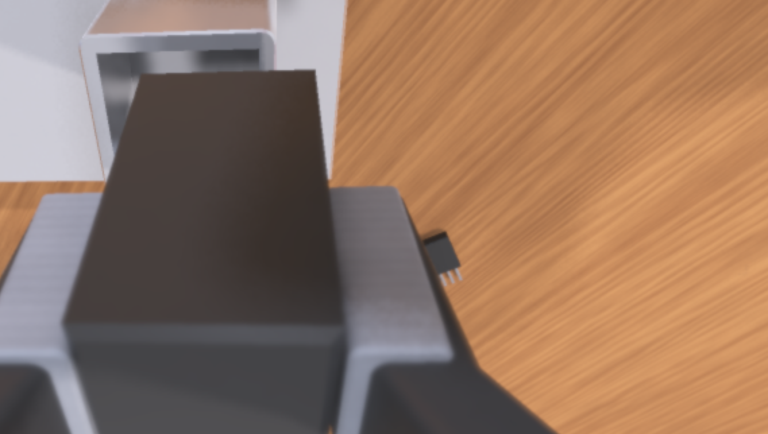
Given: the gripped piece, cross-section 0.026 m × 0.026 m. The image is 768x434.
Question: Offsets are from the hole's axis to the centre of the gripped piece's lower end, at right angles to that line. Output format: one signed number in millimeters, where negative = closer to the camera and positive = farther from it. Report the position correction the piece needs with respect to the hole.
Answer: 2.6
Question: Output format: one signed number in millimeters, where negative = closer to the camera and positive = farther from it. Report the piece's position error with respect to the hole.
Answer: -2.6
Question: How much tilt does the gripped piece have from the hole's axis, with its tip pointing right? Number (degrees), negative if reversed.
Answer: -1
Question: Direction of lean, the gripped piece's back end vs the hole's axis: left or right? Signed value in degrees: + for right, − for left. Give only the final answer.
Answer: 1
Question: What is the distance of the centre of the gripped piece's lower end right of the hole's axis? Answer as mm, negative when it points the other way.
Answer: 8.4
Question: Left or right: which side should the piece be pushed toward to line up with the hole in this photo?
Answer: left
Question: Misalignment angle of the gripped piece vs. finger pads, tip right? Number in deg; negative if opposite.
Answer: 2
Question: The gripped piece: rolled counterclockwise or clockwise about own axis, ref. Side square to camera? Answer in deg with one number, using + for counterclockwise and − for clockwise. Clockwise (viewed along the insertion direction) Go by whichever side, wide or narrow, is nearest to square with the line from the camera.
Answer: 6
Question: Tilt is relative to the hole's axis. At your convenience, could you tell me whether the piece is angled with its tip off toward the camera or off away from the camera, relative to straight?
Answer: Toward
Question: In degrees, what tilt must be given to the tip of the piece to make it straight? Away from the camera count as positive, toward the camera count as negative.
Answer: +3°
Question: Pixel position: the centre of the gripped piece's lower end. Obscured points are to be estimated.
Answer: (230, 145)
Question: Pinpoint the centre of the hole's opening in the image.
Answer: (183, 128)
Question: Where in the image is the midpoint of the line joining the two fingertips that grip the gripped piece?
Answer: (219, 246)
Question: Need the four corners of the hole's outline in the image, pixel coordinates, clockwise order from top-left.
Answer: (95, 53), (258, 48), (258, 193), (120, 194)
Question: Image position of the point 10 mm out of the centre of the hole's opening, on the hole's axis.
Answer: (176, 156)
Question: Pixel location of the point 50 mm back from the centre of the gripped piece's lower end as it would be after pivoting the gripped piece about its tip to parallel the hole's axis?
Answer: (206, 370)
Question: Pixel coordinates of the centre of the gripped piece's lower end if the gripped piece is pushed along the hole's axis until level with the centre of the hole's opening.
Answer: (232, 123)
